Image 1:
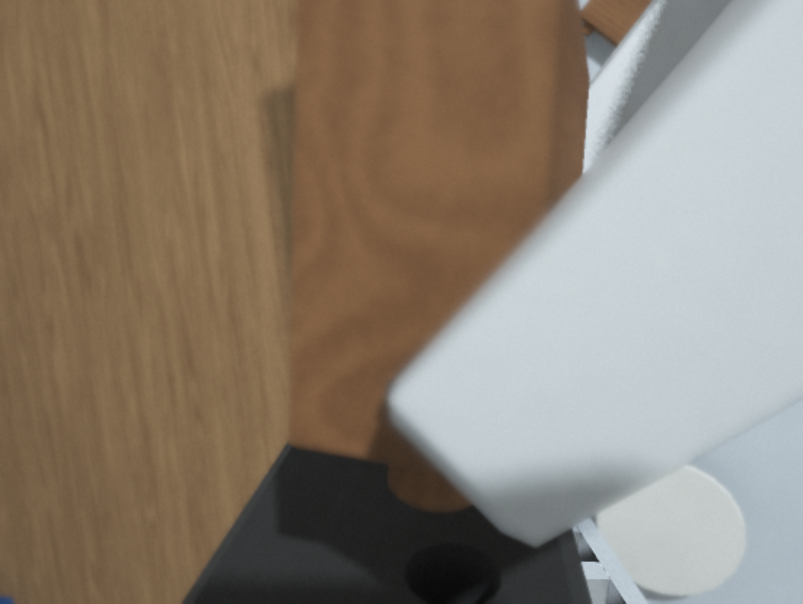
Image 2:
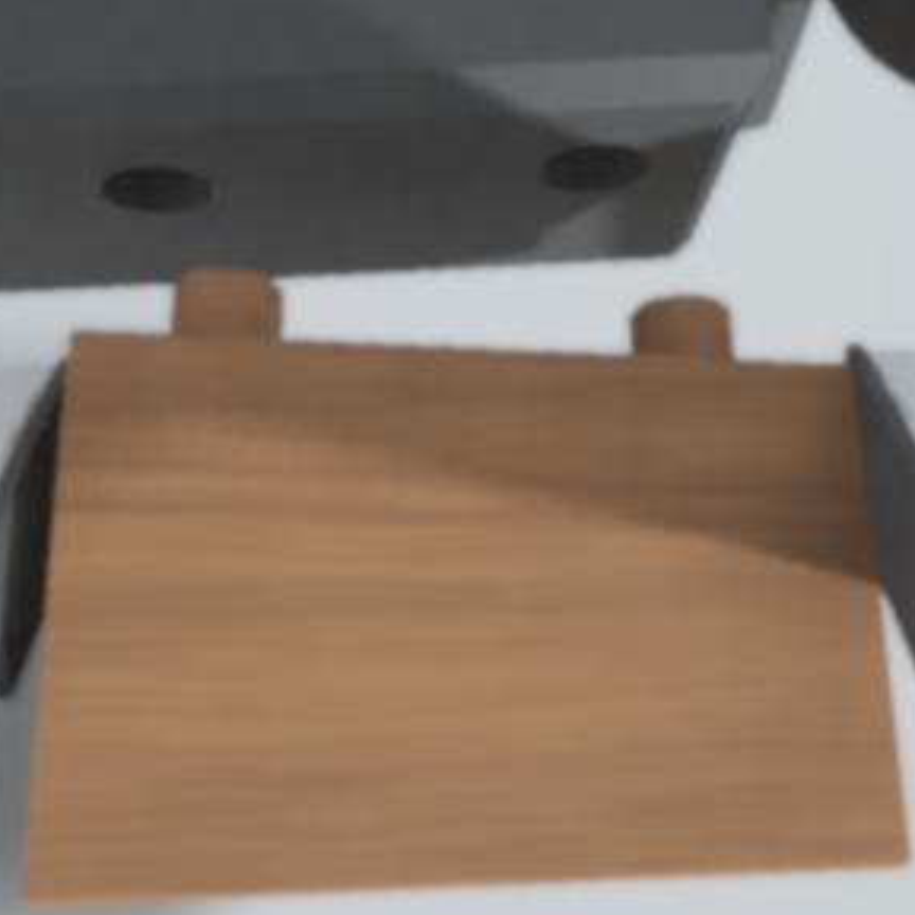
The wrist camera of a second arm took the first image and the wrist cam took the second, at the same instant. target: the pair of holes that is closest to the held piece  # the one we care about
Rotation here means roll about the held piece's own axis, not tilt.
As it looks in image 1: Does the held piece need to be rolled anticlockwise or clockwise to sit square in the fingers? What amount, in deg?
anticlockwise, 12°
